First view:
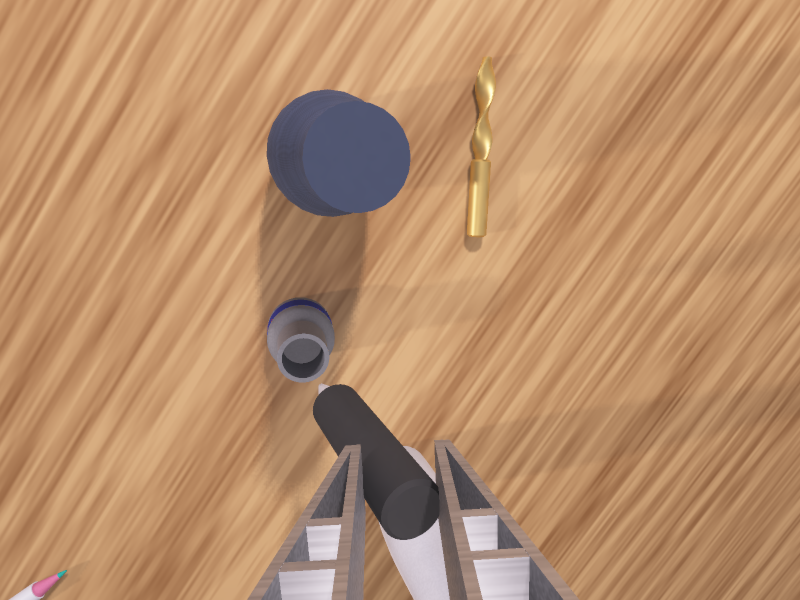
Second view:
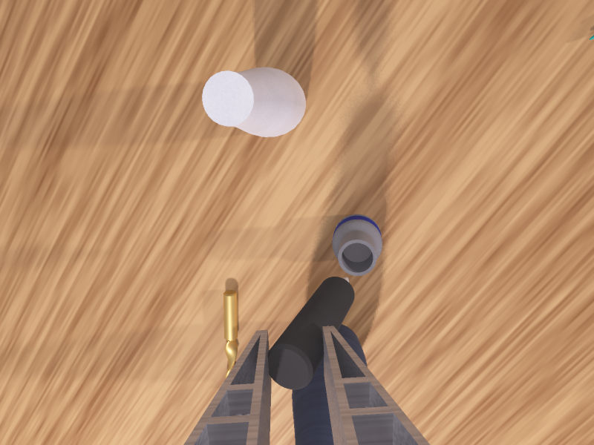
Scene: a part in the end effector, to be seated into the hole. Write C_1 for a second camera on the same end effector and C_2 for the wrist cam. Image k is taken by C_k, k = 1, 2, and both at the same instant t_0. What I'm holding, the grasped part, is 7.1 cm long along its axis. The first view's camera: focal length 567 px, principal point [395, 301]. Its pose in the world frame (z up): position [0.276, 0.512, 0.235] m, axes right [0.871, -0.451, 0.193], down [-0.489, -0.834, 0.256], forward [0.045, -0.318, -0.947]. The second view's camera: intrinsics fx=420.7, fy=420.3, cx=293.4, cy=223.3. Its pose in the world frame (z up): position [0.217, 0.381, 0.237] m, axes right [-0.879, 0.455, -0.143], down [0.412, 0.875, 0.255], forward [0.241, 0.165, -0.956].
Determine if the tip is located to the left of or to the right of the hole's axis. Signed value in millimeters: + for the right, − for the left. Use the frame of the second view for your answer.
-5
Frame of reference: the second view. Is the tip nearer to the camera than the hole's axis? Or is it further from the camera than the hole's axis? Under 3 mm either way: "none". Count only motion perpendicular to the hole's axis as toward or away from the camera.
none
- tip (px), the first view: [321, 386]
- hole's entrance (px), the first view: [303, 358]
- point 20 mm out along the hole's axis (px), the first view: [305, 379]
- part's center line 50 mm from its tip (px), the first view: [378, 463]
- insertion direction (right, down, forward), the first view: [-0.19, -0.26, 0.95]
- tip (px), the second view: [346, 279]
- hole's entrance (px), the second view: [357, 257]
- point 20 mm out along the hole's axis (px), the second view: [357, 272]
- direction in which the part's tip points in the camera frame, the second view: [0.35, -0.24, 0.91]
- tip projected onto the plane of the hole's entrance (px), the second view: [347, 258]
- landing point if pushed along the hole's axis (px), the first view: [316, 356]
